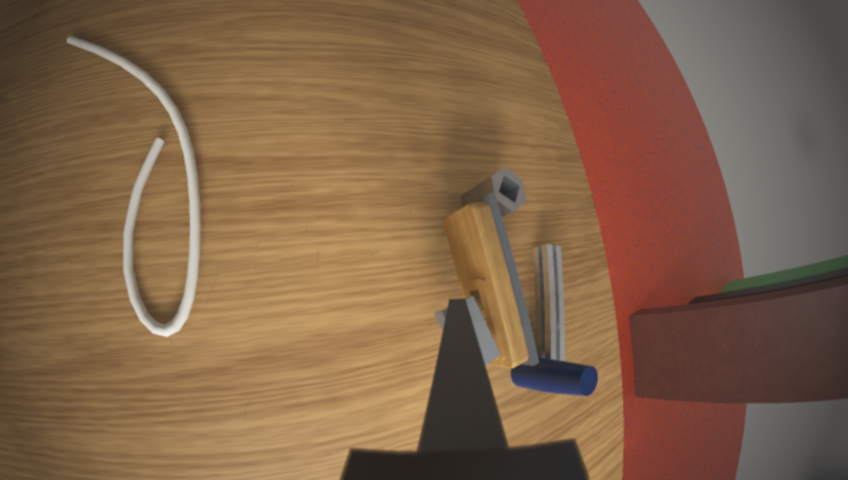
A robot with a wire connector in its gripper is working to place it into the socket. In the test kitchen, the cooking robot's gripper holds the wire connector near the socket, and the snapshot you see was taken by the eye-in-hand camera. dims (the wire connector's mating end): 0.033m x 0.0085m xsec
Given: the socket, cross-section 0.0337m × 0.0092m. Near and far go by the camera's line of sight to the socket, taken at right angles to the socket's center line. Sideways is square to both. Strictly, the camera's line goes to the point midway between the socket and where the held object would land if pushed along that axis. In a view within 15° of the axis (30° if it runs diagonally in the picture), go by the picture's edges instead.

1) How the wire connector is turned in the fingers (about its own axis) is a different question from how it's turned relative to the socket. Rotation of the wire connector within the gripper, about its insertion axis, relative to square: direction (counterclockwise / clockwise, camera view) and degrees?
counterclockwise, 27°
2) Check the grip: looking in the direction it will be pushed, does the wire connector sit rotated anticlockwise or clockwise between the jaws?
It sits rotated anticlockwise between the jaws.
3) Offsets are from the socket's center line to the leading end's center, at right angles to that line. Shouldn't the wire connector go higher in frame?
Yes
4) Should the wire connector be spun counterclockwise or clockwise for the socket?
Clockwise
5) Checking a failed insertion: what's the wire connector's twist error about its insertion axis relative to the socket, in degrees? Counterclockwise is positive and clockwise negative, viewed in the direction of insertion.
5°
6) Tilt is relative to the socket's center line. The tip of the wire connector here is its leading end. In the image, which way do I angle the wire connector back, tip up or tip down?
Tip down
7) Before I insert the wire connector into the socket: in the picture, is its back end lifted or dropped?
Dropped
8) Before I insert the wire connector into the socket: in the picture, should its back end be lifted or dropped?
Lifted
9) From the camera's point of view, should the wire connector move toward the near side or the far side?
Toward the far side.
